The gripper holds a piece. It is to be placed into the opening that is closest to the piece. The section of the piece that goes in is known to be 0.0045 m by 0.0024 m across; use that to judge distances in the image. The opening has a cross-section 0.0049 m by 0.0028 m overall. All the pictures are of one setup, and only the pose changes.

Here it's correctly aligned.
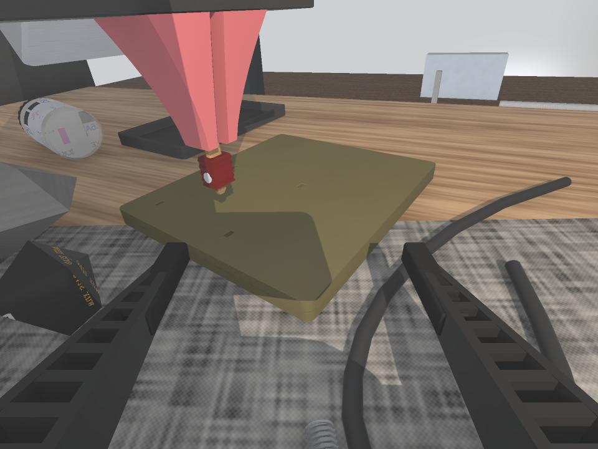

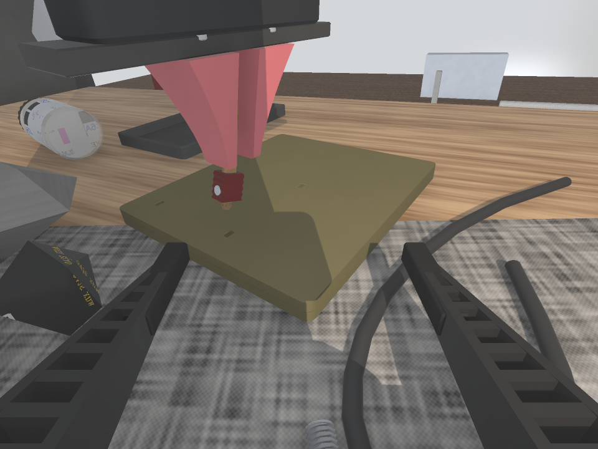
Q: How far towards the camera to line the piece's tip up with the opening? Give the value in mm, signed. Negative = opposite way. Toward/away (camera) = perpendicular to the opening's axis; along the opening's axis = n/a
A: 3.1
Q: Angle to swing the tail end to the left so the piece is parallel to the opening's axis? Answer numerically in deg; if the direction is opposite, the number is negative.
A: 15
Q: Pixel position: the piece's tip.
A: (225, 209)
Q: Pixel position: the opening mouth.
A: (228, 233)
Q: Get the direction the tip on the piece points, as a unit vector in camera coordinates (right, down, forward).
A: [-0.15, 0.94, 0.31]
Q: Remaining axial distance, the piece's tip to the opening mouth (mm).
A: 11.3 mm

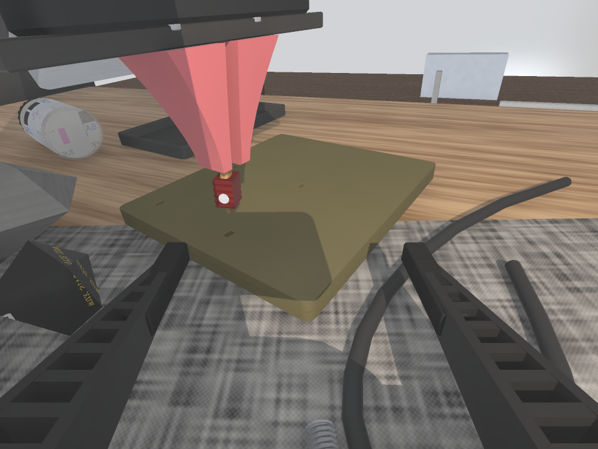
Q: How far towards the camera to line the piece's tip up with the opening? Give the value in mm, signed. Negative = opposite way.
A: -3.0
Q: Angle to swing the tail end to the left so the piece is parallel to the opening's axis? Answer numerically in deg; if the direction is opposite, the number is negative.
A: 3
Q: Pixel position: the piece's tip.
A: (230, 212)
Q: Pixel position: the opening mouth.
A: (228, 233)
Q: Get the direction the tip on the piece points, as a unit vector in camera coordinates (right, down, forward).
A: [-0.01, 0.86, 0.52]
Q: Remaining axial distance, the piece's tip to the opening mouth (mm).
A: 13.0 mm

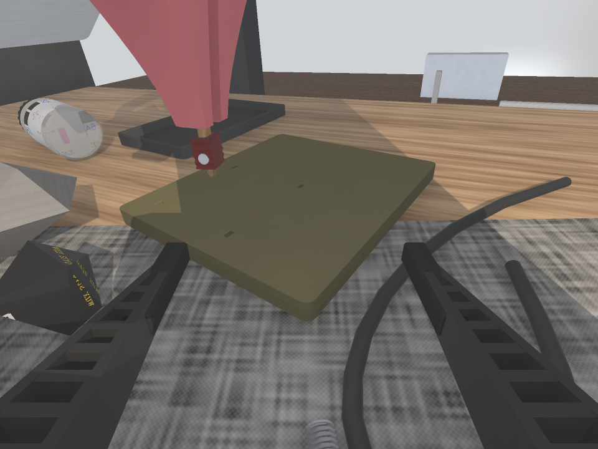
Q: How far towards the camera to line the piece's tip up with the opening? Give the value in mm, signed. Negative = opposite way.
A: 2.6
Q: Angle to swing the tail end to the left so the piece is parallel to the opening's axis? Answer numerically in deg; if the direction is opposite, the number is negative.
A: 0
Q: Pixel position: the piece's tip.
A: (213, 175)
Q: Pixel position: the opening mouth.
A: (228, 233)
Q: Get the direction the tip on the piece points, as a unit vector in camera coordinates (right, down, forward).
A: [0.06, 0.86, 0.50]
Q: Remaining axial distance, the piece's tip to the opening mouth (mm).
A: 29.0 mm

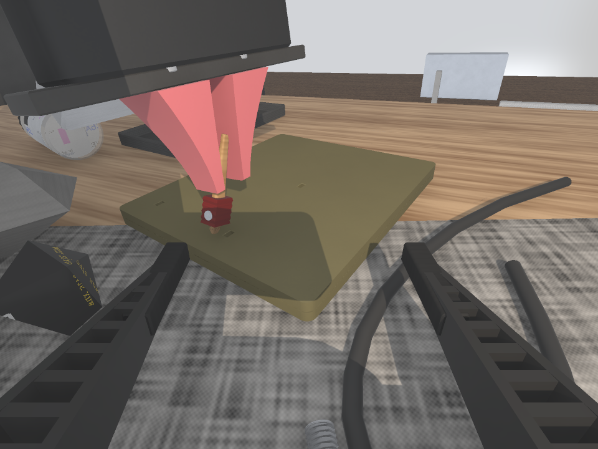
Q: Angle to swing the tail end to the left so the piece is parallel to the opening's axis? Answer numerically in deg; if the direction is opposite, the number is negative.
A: 17
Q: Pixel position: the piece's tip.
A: (214, 233)
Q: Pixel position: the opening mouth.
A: (228, 233)
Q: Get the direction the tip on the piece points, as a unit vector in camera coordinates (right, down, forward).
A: [-0.17, 0.95, 0.26]
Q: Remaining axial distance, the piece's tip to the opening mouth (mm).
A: 1.3 mm

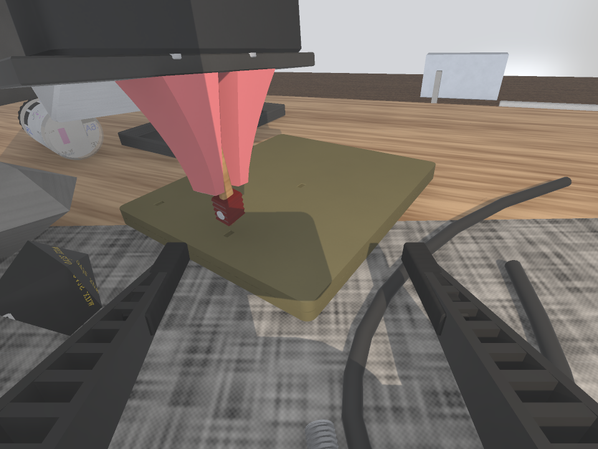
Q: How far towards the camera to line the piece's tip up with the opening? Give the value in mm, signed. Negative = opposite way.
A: 3.2
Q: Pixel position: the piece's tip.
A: (232, 223)
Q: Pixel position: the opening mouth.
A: (228, 233)
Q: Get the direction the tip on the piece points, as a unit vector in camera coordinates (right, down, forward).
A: [0.01, 0.72, 0.69]
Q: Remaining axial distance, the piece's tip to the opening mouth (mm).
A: 3.1 mm

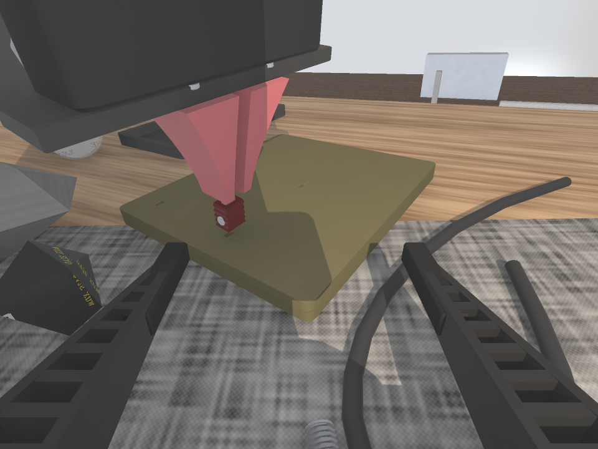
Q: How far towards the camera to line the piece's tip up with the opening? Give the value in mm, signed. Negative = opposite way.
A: 0.5
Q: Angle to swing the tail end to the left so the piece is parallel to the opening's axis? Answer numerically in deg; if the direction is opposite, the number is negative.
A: 3
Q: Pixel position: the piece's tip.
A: (231, 231)
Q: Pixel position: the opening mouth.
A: (228, 233)
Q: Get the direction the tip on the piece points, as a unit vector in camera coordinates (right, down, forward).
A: [-0.03, 0.79, 0.61]
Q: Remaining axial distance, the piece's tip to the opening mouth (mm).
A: 0.6 mm

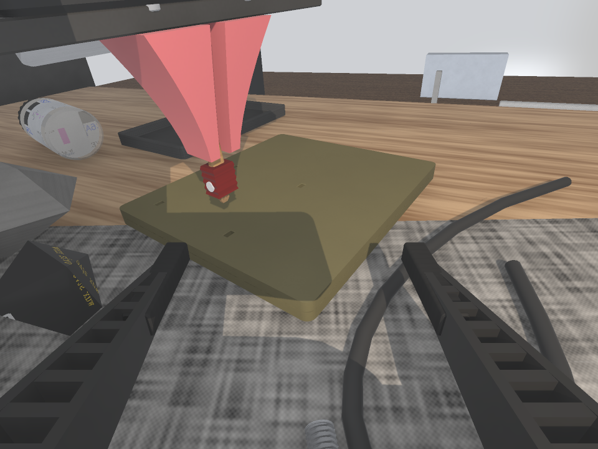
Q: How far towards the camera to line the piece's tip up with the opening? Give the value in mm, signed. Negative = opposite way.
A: -3.8
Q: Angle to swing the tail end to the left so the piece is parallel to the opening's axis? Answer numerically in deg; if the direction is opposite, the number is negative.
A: -1
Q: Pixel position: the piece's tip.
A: (224, 201)
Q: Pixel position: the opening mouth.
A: (228, 233)
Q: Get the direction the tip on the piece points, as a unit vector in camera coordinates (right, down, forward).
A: [0.07, 0.84, 0.54]
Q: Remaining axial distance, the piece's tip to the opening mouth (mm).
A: 19.1 mm
